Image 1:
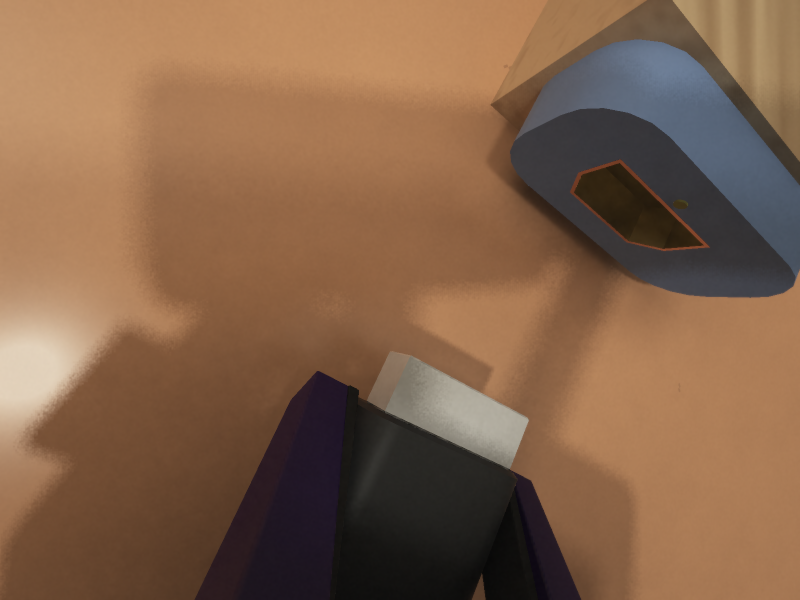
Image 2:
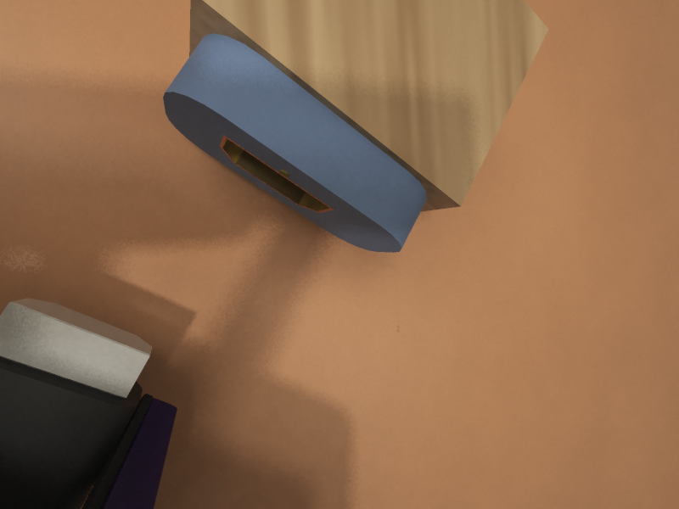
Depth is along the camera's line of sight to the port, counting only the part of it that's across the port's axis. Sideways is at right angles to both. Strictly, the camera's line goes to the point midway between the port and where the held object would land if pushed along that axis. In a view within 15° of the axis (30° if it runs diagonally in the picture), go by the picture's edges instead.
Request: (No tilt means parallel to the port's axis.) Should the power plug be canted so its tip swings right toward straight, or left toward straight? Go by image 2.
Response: Right
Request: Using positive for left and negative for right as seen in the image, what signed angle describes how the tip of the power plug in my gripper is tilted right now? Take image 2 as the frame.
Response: 2°
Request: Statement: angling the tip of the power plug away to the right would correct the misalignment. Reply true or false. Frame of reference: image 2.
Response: true
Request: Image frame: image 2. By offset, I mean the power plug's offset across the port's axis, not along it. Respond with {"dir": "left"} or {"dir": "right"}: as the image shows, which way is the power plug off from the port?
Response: {"dir": "left"}
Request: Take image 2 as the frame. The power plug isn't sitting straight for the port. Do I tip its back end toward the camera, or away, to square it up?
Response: Away
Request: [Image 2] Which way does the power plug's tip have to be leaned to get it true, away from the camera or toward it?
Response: Toward
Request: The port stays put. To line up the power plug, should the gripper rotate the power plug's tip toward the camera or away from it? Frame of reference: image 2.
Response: Rotate the tip 3° toward the camera.
